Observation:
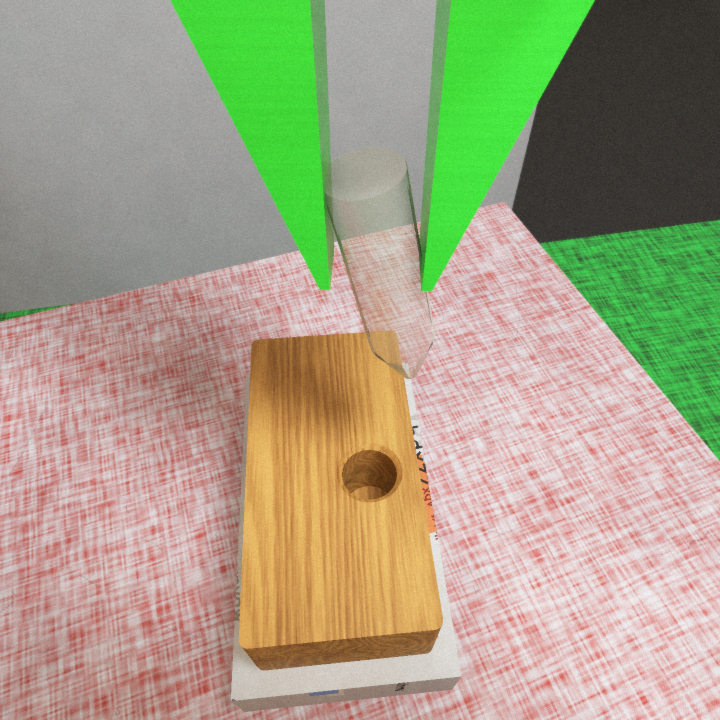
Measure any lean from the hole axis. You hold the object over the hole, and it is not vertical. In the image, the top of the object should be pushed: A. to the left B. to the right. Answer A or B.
B

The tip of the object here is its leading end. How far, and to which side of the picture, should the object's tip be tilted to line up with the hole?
11° to the left

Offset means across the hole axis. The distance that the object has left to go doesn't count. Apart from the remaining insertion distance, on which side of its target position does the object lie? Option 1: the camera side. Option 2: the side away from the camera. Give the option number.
2

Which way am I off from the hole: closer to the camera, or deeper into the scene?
Deeper into the scene.

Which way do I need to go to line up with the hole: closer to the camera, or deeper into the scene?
Closer to the camera.

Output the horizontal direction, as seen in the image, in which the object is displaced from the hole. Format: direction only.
right

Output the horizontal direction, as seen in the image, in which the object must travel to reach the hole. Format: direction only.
left

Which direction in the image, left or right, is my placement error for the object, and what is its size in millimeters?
Right, 11.6 mm
